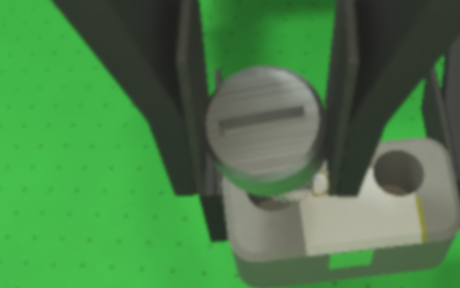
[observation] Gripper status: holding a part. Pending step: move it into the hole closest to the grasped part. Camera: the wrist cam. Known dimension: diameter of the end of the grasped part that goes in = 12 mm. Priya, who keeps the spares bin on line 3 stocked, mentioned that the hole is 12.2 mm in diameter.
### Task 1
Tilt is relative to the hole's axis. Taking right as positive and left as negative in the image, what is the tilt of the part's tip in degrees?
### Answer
6.4°
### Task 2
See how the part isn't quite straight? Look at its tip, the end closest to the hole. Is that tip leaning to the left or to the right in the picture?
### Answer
Right
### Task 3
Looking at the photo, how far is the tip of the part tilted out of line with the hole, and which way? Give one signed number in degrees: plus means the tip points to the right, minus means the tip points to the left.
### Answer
6.4°
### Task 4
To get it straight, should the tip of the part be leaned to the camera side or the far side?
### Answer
Lean it 9.1° to the camera side.
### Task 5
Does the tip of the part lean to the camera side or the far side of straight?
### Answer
It leans to the far side, by 9.1°.
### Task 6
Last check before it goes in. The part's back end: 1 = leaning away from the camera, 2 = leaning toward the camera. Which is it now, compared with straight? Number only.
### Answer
2
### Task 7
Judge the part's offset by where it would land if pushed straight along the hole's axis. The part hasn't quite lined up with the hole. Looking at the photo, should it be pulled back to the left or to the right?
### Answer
It should be pulled back to the left.
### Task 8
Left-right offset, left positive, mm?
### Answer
-4 mm
